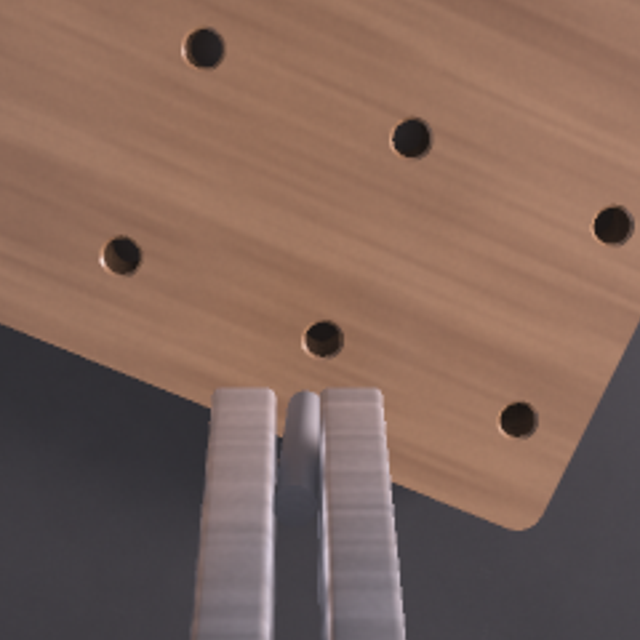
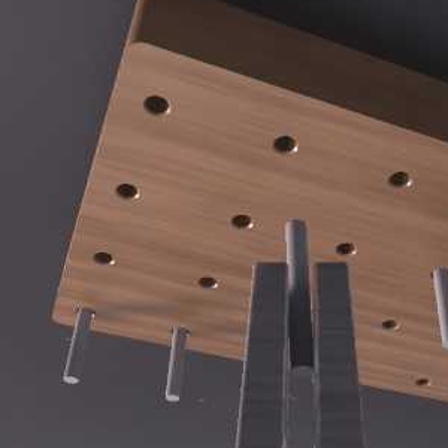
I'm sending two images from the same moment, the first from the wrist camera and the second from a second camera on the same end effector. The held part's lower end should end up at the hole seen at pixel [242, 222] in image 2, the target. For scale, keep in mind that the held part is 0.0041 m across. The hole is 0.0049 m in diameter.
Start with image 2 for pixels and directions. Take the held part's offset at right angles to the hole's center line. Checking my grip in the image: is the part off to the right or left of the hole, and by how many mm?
Right, 12 mm
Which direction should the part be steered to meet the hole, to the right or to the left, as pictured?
It should be steered to the left.
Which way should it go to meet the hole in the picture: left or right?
Left
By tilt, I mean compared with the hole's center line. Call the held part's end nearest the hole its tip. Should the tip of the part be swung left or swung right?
It should be swung right.
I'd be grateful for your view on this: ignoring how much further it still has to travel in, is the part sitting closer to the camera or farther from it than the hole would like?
closer
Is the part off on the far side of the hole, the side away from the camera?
No
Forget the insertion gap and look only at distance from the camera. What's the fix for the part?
Move it away from the camera.
